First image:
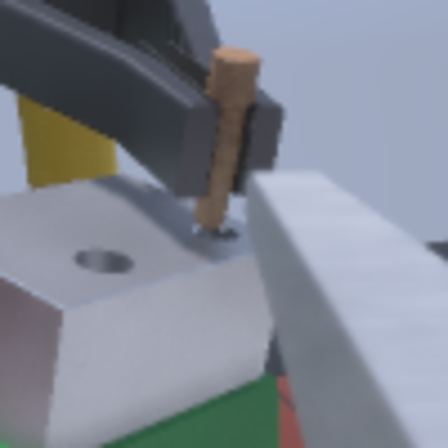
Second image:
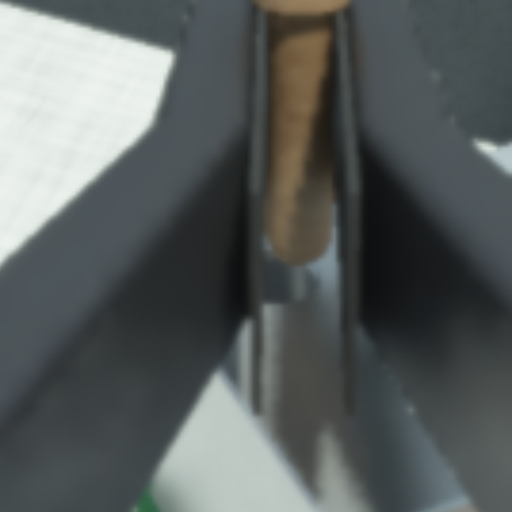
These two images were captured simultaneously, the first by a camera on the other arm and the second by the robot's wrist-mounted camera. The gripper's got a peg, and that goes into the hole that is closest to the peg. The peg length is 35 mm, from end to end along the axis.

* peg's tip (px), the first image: (207, 228)
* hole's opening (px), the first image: (216, 232)
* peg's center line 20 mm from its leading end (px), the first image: (224, 130)
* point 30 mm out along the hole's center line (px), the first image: (241, 80)
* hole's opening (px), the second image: (274, 275)
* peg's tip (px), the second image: (299, 261)
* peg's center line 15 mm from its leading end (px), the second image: (300, 114)
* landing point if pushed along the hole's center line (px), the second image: (299, 271)
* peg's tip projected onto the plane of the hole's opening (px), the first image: (206, 233)
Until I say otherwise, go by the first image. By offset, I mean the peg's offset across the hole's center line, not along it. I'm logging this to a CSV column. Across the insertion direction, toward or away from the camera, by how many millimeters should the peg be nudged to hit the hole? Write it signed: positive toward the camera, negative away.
-1.8
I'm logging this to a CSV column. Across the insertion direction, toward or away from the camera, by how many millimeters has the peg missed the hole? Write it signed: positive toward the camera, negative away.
1.8
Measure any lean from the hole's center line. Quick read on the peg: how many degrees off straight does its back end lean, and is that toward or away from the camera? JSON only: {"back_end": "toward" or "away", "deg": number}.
{"back_end": "toward", "deg": 5}
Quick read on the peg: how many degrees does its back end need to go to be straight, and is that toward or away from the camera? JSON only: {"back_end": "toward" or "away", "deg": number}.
{"back_end": "away", "deg": 5}
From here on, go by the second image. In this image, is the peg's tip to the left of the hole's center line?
no
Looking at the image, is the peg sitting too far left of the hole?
No
